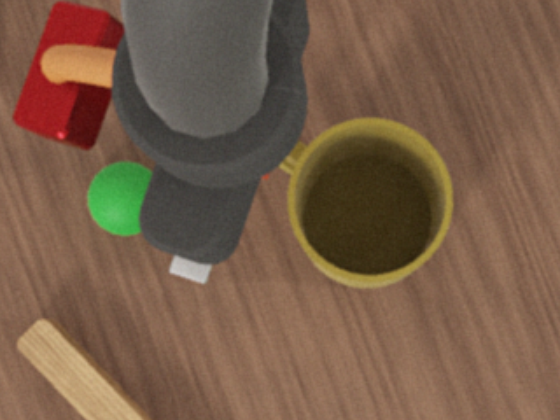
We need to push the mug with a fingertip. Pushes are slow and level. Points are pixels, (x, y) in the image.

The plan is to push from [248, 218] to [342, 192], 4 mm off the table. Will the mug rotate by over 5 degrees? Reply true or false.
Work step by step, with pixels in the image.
In the image, it goes mostly right.
The center of mass is at [359, 205]. Projected to the push's height, it's at [359, 212].
The push's line passes above the center of mass.
Pushing right, above the center of mass, turns it clockwise.
Answer: true
